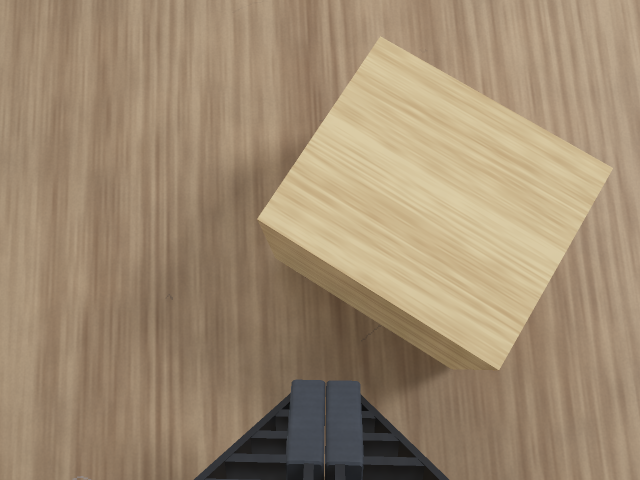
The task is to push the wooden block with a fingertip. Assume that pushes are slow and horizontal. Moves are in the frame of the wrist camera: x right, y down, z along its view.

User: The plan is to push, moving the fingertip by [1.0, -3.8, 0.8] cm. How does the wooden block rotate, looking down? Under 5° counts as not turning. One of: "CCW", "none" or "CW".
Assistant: CW

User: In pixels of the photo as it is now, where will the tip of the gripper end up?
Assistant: [363, 241]

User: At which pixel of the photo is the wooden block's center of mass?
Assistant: [419, 219]

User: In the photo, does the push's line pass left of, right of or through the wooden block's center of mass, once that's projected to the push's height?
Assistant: Left of it

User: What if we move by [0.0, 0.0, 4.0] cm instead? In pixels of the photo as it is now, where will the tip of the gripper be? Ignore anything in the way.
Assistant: [324, 360]

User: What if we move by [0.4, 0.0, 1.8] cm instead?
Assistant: [340, 375]

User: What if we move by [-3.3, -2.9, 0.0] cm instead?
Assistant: [192, 275]

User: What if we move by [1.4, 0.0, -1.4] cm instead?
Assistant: [387, 407]
